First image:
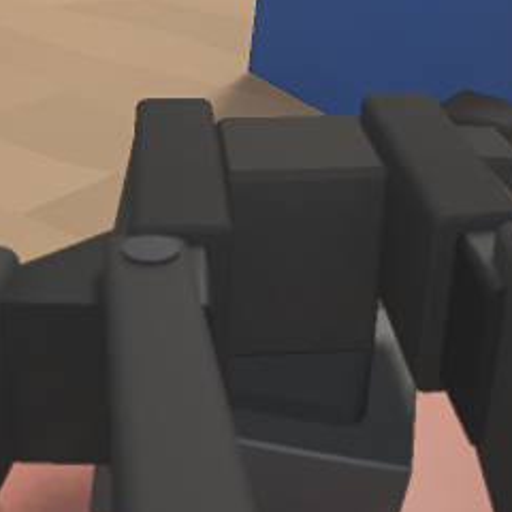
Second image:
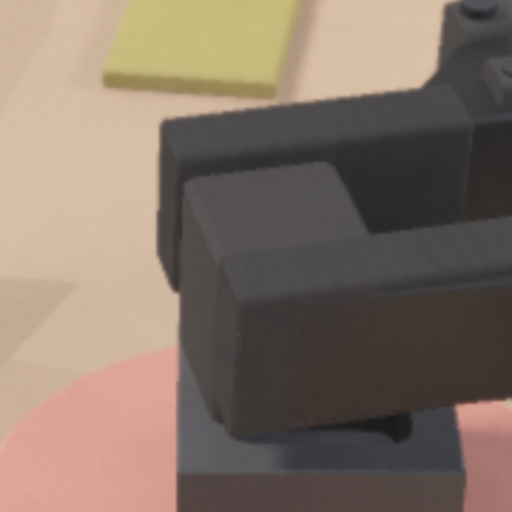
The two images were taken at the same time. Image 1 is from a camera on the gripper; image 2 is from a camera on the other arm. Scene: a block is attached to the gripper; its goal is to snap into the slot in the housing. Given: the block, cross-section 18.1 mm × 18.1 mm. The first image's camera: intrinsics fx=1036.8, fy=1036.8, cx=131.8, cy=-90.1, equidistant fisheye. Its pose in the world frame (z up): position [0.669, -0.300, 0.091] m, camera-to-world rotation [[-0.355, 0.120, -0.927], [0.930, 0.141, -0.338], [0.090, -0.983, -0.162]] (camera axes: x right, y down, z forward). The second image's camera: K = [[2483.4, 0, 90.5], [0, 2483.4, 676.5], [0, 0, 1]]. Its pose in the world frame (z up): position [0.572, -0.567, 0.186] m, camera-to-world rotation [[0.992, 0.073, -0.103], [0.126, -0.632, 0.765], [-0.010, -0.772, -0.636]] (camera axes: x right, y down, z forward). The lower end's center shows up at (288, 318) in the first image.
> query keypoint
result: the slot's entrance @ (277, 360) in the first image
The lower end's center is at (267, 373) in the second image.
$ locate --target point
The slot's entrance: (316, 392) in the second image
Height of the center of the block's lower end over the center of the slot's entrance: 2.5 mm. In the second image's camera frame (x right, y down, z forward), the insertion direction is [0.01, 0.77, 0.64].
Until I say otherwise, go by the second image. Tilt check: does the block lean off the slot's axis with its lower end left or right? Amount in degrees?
Left, 1°
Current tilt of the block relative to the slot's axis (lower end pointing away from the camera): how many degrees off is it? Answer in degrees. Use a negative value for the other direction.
6
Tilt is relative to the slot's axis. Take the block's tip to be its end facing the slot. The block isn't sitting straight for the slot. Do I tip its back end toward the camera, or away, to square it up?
Away
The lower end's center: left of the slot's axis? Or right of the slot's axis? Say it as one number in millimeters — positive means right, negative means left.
-5.9
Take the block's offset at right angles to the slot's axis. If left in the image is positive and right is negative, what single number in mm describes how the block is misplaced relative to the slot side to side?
+5.9 mm
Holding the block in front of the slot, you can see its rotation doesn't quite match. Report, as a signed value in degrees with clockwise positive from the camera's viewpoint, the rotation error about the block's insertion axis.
-14 degrees
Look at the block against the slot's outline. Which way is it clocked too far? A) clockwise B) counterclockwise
B
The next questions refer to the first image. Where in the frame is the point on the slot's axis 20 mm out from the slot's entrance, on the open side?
(304, 209)
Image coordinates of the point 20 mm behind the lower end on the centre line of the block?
(295, 167)
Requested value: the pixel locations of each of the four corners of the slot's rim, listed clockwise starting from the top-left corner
(205, 299), (376, 329), (364, 430), (163, 393)
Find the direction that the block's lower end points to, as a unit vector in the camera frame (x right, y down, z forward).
[0.01, 0.99, 0.15]
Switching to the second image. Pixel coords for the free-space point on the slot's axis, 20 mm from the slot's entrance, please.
(324, 244)
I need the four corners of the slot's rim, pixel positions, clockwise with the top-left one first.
(223, 342), (402, 343), (414, 444), (225, 443)
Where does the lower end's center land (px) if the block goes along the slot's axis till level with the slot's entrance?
(266, 391)
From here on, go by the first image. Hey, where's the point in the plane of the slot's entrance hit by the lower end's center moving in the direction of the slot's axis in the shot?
(285, 335)
